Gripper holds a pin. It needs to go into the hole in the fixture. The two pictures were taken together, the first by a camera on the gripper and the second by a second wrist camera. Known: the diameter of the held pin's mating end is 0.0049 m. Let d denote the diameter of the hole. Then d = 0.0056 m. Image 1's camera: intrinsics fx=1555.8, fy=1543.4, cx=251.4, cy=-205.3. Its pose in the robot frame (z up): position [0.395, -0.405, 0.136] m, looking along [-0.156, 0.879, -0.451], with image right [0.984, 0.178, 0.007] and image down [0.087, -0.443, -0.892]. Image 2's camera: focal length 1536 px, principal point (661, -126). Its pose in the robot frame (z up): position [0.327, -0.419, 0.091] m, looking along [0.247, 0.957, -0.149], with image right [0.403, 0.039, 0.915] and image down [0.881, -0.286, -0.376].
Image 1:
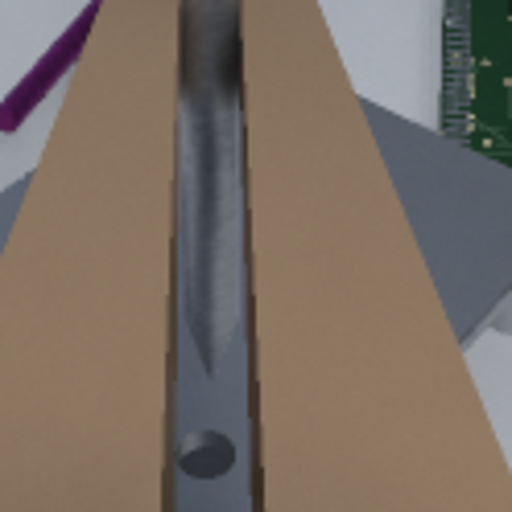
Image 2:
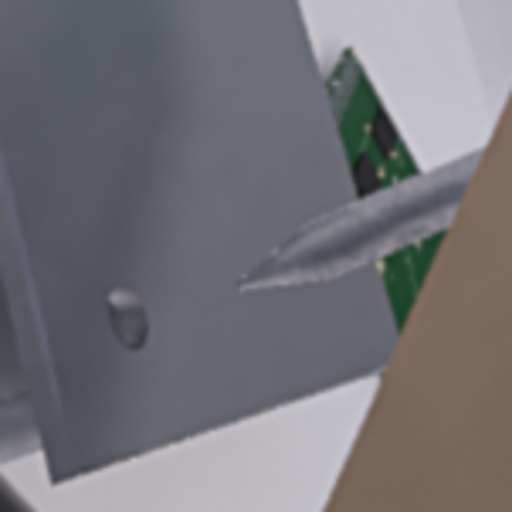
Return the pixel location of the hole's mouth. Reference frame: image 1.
(206, 454)
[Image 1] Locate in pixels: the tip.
(212, 376)
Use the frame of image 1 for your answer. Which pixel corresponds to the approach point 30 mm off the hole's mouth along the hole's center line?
(203, 204)
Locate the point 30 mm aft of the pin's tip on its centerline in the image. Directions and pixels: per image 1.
(210, 92)
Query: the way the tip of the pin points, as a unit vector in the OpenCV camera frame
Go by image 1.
[-0.01, 0.92, 0.39]
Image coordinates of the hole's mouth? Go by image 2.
(128, 318)
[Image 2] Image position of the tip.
(239, 285)
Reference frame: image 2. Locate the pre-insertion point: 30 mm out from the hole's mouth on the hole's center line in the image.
(446, 195)
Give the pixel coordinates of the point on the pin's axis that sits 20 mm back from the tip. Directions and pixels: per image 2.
(455, 191)
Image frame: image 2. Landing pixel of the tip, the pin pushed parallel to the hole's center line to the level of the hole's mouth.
(131, 326)
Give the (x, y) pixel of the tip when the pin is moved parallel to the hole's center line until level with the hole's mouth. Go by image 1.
(212, 458)
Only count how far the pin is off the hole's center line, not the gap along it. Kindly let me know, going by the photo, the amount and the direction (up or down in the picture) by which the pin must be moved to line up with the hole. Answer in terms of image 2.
Up, 0.7 mm
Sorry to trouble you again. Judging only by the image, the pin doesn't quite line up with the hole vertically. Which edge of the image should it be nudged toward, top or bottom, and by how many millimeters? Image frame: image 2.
Top, 0.7 mm
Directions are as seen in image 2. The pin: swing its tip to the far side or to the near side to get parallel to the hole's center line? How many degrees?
far side, 3 degrees
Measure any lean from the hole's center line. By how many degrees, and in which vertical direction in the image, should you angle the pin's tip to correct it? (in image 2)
2° up
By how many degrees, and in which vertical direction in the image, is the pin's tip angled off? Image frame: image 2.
2° down
